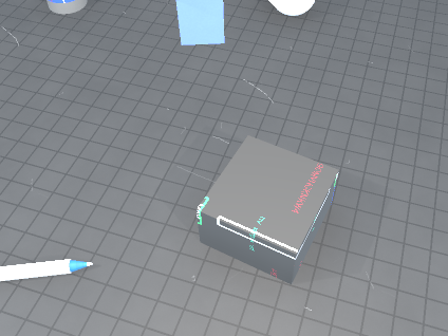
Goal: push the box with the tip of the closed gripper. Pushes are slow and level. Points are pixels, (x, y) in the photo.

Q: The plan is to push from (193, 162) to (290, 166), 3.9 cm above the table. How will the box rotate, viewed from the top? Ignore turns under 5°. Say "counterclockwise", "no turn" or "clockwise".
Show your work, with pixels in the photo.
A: In the photo, it goes mostly right.
The center of mass is at (268, 206). Projected to the push's height, it's at (269, 195).
The push's line passes above the center of mass.
Pushing right, above the center of mass, turns it clockwise.
Answer: clockwise
